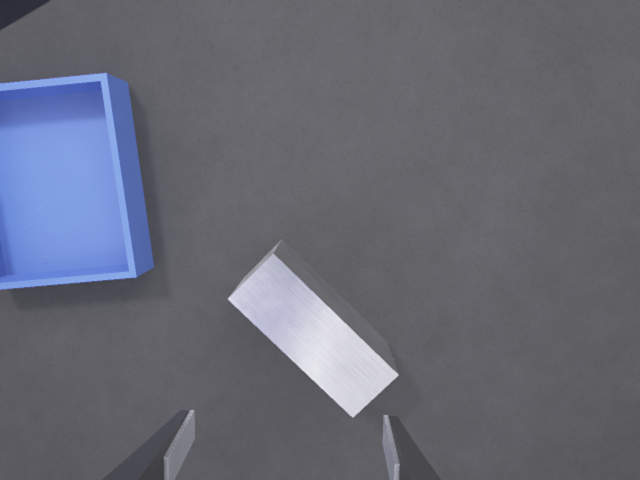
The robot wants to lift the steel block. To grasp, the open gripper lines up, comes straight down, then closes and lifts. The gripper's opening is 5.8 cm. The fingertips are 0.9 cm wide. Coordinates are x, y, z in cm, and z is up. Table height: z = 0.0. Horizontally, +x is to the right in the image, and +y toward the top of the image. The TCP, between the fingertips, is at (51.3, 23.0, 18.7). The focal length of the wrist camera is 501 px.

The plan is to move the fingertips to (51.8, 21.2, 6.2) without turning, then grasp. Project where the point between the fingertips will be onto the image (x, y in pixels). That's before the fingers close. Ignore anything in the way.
(315, 341)

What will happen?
The fingers miss it, and close on air.

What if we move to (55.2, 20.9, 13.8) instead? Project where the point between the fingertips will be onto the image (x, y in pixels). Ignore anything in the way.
(393, 414)

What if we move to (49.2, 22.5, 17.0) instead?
(232, 412)

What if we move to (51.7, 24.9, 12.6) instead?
(308, 311)

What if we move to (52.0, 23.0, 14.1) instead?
(316, 367)

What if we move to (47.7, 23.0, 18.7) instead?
(174, 426)

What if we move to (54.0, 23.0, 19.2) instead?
(377, 435)

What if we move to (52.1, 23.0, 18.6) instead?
(316, 424)
